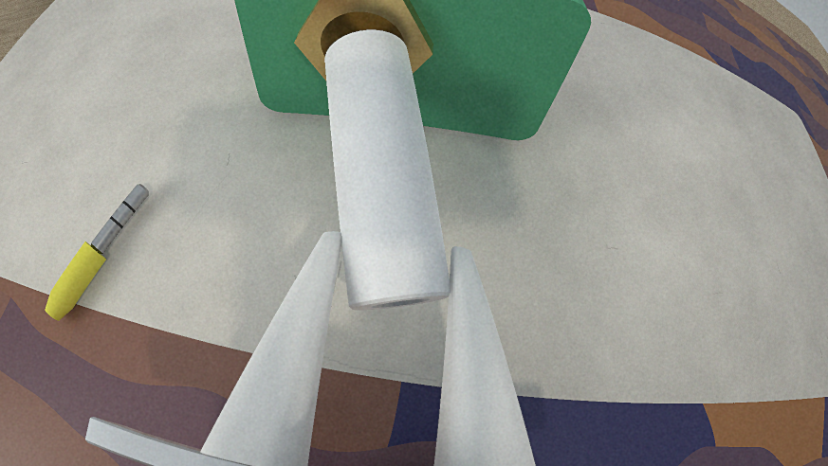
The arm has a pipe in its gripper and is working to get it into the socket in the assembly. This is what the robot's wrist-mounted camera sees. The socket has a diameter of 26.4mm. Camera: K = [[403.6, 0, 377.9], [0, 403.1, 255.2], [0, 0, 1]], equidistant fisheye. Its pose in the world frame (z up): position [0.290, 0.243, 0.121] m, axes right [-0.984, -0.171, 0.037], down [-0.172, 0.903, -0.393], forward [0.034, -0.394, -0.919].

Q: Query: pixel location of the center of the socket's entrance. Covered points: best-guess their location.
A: (362, 46)
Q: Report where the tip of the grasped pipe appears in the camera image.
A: (366, 57)
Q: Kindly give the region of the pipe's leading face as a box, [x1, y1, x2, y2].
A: [325, 29, 407, 81]
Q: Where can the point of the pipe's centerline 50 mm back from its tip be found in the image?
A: (388, 213)
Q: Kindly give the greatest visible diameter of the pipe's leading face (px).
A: 83 px
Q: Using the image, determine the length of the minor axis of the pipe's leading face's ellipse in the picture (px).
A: 51 px
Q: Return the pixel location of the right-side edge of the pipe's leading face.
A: (406, 58)
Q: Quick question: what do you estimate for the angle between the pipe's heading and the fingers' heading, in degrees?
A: 22.9°
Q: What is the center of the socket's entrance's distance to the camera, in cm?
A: 13.0 cm
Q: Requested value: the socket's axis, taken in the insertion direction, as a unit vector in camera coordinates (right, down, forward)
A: [0.12, -0.91, 0.39]
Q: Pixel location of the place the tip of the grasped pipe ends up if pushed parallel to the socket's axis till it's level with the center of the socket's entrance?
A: (368, 47)
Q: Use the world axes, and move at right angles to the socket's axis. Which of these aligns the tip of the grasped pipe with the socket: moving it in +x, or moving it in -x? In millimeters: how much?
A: +x, 2.0 mm
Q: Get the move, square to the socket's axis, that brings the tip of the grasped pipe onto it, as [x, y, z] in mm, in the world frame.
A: [2.0, 0.1, 0.0]
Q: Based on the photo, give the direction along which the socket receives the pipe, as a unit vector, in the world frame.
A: [0.06, -1.00, 0.00]
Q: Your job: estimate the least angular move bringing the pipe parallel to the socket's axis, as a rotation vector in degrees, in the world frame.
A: [11, 1, -14]
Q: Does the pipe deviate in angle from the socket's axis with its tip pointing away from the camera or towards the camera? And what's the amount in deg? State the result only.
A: Towards, 9.3°
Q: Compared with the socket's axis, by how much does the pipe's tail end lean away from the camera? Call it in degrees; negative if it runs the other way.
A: 9.3
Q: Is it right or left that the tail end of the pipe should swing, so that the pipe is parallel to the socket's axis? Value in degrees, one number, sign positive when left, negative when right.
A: 15.7
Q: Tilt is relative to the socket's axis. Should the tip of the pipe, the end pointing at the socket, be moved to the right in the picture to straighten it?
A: Yes
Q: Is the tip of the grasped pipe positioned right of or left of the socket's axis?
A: Right
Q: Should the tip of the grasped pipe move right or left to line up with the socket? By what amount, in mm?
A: Left, 2.0 mm
